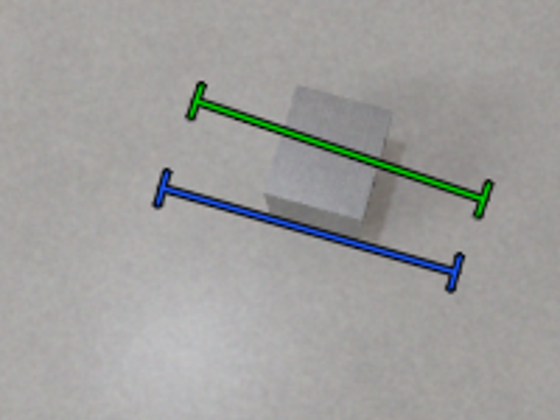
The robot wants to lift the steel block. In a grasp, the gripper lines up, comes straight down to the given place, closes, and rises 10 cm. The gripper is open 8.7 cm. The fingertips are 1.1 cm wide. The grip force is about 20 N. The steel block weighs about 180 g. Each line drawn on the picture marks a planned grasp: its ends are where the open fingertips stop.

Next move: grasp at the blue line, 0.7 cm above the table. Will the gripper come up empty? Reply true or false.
false
